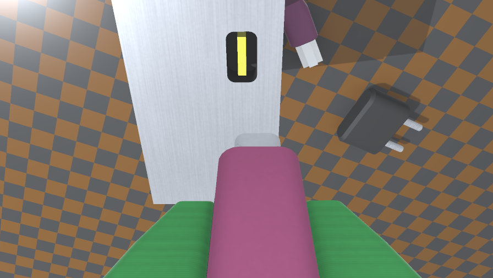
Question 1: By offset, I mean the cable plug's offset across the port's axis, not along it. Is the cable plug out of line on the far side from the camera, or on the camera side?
On the far side from the camera, 1.1 mm.
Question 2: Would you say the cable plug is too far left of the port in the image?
No
